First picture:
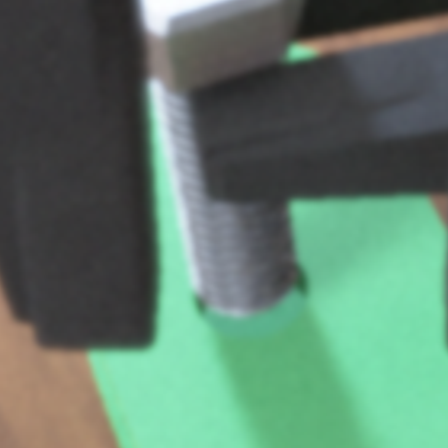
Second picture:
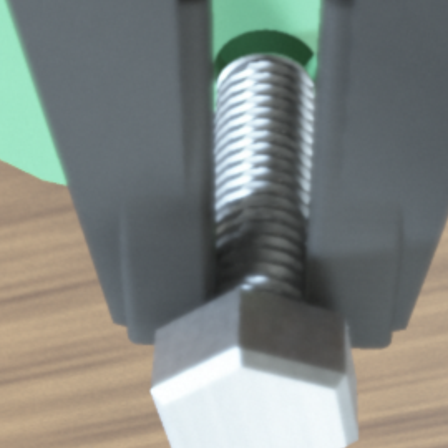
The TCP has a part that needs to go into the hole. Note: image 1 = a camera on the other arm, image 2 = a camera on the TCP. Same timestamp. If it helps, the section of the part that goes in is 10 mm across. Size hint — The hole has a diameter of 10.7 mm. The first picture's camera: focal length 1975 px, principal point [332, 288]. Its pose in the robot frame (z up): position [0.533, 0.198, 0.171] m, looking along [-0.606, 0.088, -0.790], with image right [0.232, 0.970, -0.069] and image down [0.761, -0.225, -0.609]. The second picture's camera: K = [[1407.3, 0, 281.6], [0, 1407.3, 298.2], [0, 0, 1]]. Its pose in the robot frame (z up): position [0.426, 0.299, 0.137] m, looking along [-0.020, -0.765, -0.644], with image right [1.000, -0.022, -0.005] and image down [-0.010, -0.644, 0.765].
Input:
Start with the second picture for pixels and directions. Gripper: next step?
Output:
It's lined up and straight, so slide it straight in.
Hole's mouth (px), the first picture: [251, 291]
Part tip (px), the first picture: [246, 276]
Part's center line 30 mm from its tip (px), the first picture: [205, 41]
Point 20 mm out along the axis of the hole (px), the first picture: [227, 145]
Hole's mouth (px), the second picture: [266, 71]
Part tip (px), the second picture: [265, 88]
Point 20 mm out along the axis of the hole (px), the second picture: [263, 217]
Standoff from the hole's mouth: 2 mm
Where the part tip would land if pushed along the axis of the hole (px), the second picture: [265, 73]
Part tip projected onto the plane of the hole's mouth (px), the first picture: [248, 291]
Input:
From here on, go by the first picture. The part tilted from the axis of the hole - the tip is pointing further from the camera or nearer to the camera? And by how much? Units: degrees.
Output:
0 degrees
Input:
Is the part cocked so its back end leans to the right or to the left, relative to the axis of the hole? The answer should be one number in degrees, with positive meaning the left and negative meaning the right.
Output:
0
